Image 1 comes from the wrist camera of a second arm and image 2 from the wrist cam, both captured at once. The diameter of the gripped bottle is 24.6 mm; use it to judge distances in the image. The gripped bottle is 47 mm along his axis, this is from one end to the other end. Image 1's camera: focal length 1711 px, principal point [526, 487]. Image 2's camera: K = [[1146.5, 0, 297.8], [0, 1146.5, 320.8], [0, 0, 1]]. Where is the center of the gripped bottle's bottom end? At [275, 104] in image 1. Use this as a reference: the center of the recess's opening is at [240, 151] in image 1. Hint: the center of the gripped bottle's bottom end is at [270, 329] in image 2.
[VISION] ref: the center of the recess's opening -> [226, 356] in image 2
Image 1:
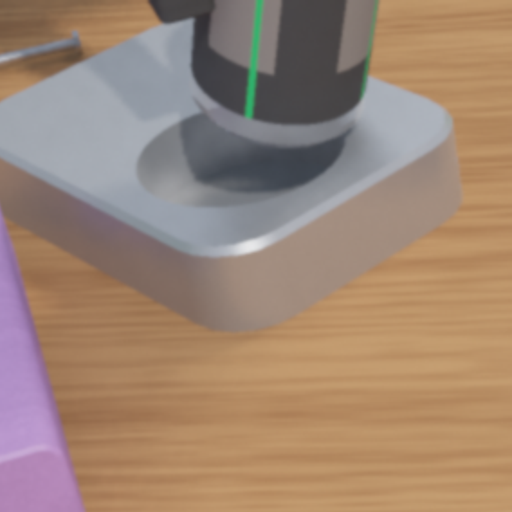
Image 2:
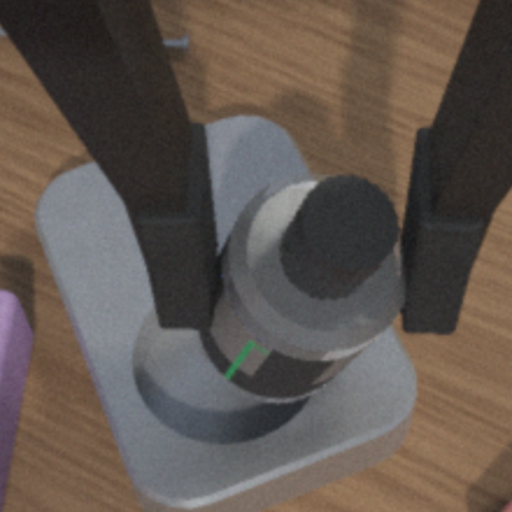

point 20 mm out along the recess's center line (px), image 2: [219, 293]

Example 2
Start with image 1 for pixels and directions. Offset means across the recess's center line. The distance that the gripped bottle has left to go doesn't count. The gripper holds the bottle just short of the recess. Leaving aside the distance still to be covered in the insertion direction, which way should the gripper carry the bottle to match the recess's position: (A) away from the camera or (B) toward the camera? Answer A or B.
B
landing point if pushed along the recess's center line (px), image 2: [270, 341]

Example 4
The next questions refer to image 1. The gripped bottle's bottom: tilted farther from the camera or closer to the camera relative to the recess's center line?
farther

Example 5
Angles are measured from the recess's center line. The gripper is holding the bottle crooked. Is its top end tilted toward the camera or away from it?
toward

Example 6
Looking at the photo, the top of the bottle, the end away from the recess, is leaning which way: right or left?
right

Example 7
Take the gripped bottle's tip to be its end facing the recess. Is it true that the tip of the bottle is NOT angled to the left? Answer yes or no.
no
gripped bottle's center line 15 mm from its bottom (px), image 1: [285, 13]
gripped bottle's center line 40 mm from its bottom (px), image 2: [335, 241]
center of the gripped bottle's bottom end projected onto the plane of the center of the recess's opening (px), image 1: [281, 130]

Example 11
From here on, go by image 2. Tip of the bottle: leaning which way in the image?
Left
